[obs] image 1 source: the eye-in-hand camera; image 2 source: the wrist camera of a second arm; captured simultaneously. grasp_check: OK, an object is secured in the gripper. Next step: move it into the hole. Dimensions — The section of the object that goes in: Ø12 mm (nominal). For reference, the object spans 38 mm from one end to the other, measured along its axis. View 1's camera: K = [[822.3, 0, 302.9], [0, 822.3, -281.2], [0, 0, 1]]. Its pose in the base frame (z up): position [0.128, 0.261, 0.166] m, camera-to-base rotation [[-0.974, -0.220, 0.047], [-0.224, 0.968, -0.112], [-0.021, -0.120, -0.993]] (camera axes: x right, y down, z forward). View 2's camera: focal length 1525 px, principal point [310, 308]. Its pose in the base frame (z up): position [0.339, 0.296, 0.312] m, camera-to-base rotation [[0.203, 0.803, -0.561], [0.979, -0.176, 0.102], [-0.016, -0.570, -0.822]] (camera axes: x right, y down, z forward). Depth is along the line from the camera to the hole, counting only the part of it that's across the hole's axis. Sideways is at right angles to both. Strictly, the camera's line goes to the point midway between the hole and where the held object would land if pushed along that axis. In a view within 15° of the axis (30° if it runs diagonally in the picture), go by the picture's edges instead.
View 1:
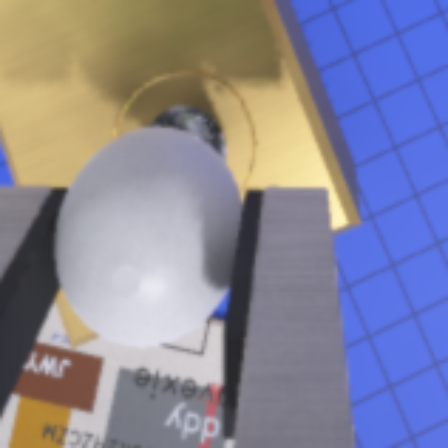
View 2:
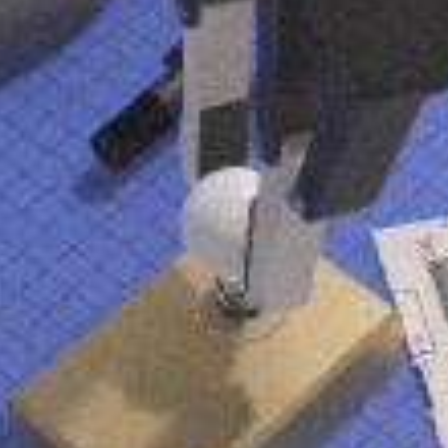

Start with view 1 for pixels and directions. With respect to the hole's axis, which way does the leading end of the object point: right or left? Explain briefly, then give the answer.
Leading end at [192, 149]
30 mm back along its center line: [144, 244]
If it were straight, that would be at [154, 245]
The difference has a component of 9.5 px left
At about 8.06 px/mm, that's 9.5 / 8.06 = 1.2 mm
Its back end leans asin(1.2 / 30) = 2° that way, so its leading end points right
Answer: right
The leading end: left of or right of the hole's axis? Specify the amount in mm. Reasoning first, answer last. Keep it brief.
Leading end at [192, 149], hole at [183, 148]
Gap along the axis ≈ 0.4 mm
Pushed straight in, it lands at [192, 148]
Its miss has a component of 8.5 px right
Scale that way ≈ 6.22 px/mm
Offset = 8.5 / 6.22 = 1.4 mm
Answer: right, 1.4 mm
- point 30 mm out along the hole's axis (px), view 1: [143, 243]
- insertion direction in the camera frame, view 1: [0.02, 0.12, 0.99]
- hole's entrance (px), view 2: [243, 296]
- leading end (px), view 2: [240, 290]
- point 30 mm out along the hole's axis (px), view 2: [236, 215]
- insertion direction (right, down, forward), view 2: [0.02, 0.57, 0.82]
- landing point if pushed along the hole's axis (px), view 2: [241, 291]
